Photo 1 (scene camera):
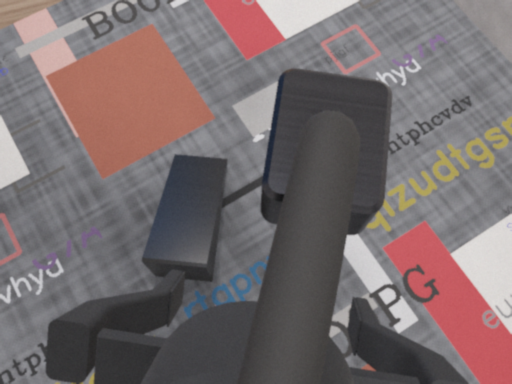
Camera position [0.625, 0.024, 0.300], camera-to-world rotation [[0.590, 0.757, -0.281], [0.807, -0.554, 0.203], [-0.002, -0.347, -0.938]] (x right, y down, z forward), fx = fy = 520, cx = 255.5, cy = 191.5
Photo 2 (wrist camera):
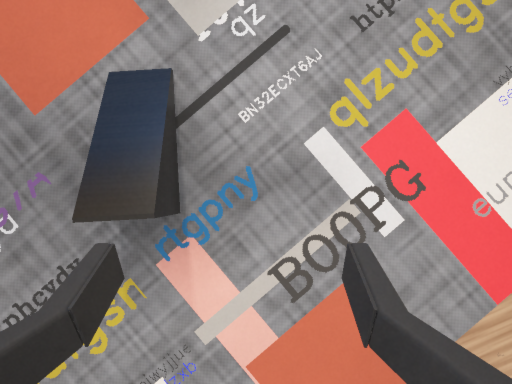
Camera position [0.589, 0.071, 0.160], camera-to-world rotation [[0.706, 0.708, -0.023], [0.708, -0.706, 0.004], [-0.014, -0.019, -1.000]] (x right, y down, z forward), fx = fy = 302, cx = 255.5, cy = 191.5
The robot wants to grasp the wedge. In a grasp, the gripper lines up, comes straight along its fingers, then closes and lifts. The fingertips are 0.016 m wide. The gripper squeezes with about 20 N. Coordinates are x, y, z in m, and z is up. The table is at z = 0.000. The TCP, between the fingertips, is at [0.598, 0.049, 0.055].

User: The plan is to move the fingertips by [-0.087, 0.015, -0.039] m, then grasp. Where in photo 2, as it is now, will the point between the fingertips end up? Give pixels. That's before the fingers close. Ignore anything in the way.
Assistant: [134, 95]

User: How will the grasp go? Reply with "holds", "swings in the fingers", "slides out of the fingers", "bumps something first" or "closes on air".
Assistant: holds

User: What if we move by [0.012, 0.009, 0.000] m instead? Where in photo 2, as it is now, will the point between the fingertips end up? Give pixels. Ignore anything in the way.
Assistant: [275, 267]

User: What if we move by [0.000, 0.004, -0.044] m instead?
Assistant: [246, 236]

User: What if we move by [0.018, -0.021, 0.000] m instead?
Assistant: [224, 339]

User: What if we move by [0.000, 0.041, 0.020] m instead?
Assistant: [326, 174]

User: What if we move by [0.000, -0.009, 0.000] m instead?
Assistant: [212, 280]

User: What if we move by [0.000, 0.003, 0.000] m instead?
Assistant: [237, 254]
